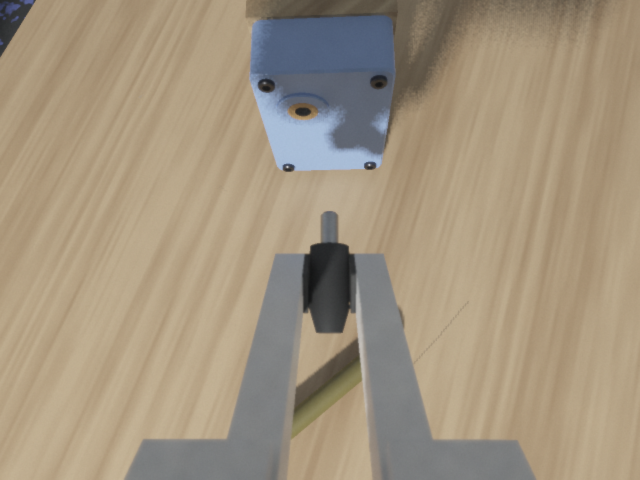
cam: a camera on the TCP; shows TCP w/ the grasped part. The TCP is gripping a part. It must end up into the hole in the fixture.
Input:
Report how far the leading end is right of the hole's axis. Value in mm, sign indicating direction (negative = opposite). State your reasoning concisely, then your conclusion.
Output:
Leading end at (329, 212), hole at (303, 111)
Gap along the axis ≈ 44.8 mm
Pushed straight in, it lands at (328, 88)
Its miss has a component of 25.3 px right
Scale that way ≈ 2.83 px/mm
Offset = 25.3 / 2.83 = 8.9 mm
Answer: +8.9
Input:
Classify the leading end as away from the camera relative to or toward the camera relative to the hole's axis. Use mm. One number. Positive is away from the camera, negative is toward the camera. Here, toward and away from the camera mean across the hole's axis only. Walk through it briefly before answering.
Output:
Leading end at (329, 212), hole at (303, 111)
Gap along the axis ≈ 44.8 mm
Pushed straight in, it lands at (328, 88)
Its miss has a component of 23.0 px toward the camera
Scale that way ≈ 1.65 px/mm
Offset = 23.0 / 1.65 = 13.9 mm
Answer: -13.9
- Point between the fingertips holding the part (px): (329, 271)
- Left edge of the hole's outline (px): (294, 111)
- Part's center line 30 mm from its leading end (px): (329, 309)
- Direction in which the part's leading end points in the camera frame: [0.00, -0.97, 0.25]
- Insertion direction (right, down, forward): [-0.01, -0.96, 0.29]
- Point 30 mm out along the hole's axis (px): (302, 187)
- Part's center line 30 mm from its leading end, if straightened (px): (330, 309)
